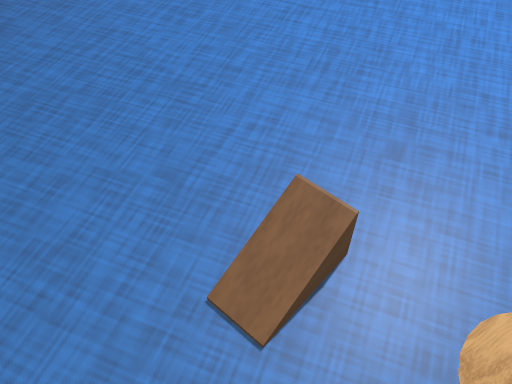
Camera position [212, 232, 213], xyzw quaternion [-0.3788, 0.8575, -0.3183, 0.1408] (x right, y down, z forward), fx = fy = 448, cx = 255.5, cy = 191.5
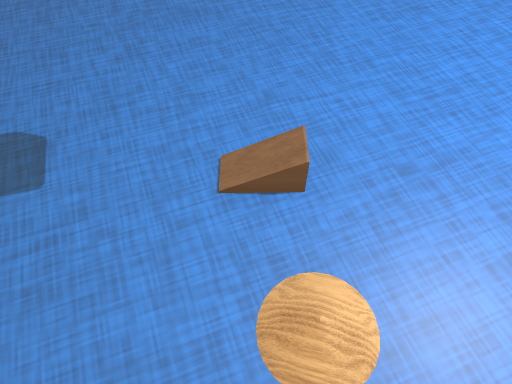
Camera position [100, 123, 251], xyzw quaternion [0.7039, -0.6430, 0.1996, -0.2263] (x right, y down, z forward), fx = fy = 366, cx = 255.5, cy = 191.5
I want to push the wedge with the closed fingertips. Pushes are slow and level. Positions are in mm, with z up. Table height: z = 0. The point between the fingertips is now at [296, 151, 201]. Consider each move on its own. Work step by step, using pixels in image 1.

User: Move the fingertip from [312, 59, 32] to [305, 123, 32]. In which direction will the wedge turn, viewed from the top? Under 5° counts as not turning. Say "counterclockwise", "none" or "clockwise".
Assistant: Center of mass: [293, 250]
Path: [360, 147] to [291, 211]
Looking along the push, its line passes 9 mm right of the center of mass.
Pushing on the right turns it counterclockwise.
Answer: counterclockwise

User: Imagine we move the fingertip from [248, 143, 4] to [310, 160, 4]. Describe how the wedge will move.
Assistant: Center of mass: [293, 250]
Path: [343, 339] to [232, 276]
Looking along the push, its line passes 26 mm left of the center of mass.
Pushing on the left turns it clockwise.
Answer: It slides, and turns clockwise by about 50° (seen from above).

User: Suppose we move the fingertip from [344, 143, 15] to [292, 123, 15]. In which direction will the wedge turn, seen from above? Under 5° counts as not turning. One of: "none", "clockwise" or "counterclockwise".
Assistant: Center of mass: [293, 250]
Path: [215, 209] to [306, 245]
Looking along the push, its line passes 5 mm left of the center of mass.
Pushing on the left turns it clockwise.
Answer: clockwise
